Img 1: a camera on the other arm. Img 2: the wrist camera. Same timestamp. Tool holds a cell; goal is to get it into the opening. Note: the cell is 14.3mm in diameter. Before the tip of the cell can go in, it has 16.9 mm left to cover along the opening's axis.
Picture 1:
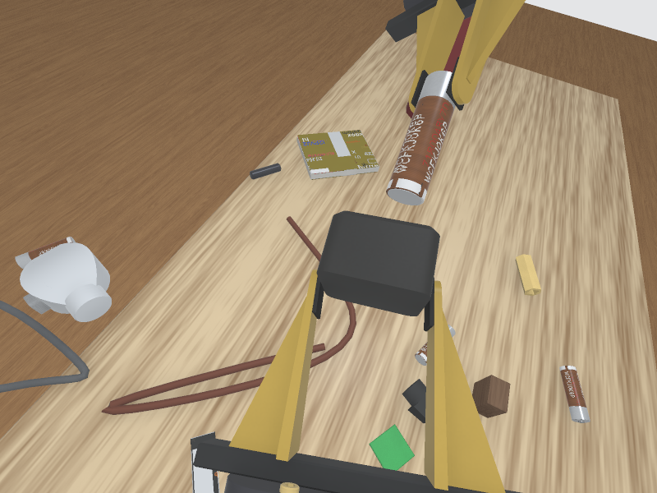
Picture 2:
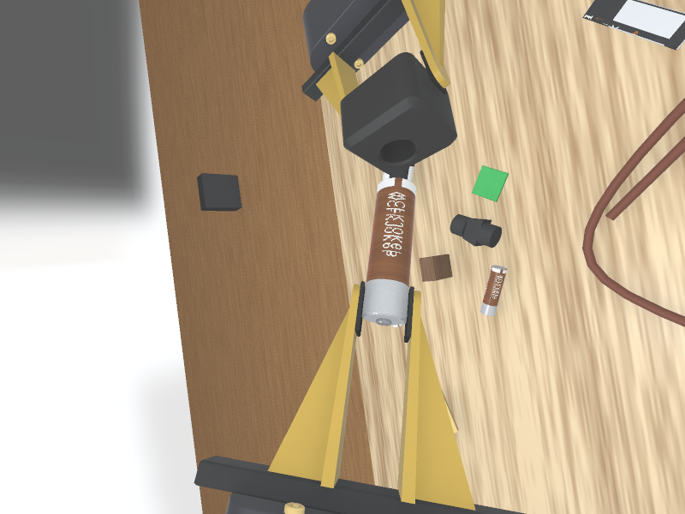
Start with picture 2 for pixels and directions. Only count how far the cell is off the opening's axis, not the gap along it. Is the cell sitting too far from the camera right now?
No

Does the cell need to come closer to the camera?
No.

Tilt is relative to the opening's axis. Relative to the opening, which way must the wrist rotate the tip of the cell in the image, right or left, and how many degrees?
Left, 11 degrees

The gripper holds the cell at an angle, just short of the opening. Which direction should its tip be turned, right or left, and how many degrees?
Left, 11 degrees

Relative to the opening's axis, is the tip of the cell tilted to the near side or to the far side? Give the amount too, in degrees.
5° to the far side

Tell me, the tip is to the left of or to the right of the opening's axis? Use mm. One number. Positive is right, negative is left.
-2

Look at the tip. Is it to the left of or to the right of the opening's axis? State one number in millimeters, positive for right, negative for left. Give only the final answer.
-2
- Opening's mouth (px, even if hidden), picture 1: (393,241)
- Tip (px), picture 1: (404,197)
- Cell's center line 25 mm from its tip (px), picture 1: (424,138)
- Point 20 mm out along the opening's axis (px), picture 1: (402,194)
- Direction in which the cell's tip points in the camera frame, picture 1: [-0.35, 0.92, -0.17]
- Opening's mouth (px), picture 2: (398,153)
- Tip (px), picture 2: (396,188)
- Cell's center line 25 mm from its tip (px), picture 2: (390,249)
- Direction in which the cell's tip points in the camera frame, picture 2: [0.14, -0.92, 0.38]
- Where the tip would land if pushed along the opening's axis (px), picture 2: (391,150)
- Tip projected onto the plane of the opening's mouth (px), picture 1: (395,238)
